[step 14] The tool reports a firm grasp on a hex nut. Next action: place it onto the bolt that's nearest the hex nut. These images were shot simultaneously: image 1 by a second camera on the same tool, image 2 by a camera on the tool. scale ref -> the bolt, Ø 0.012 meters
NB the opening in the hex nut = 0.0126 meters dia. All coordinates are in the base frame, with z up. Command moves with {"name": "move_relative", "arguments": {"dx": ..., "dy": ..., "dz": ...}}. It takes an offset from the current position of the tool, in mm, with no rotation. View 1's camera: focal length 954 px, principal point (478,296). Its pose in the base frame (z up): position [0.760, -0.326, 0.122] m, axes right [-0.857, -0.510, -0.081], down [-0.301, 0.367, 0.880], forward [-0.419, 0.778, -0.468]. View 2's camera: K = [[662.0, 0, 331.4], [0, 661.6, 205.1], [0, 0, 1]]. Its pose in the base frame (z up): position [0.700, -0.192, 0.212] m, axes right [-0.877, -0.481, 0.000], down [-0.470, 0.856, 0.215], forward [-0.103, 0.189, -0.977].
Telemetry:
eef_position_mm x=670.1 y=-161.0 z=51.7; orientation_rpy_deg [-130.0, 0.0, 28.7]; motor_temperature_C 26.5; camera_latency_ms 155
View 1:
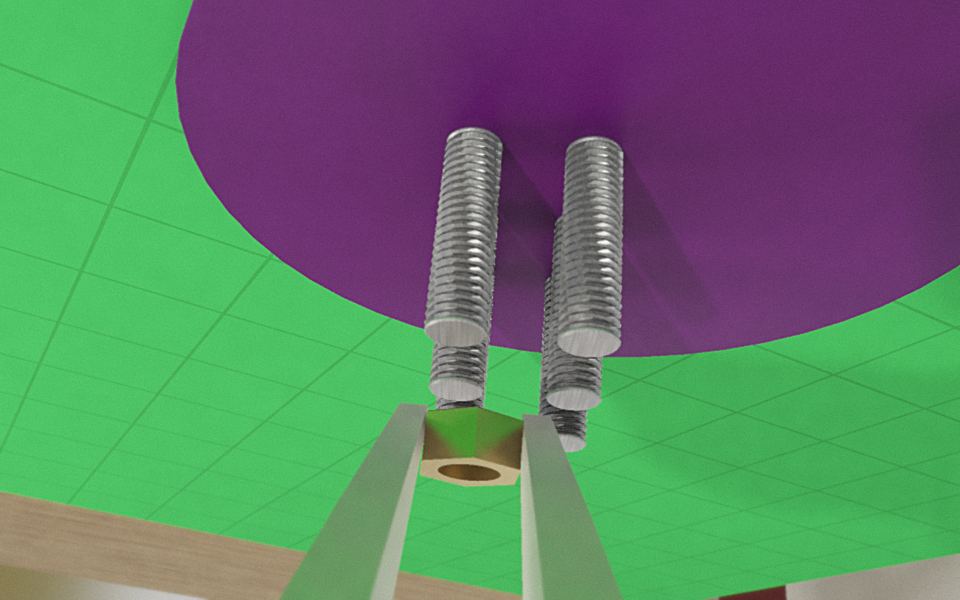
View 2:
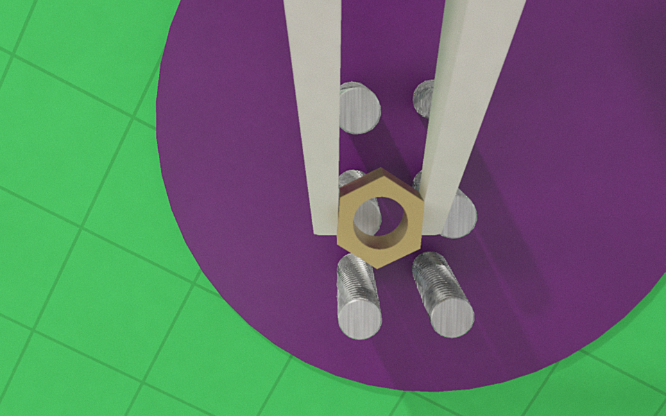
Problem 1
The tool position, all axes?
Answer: x=670.1 y=-161.0 z=51.7
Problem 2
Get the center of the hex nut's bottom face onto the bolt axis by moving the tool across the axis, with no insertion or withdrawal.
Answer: {"name": "move_relative", "arguments": {"dx": 1.8, "dy": 5.5, "dz": 0.0}}
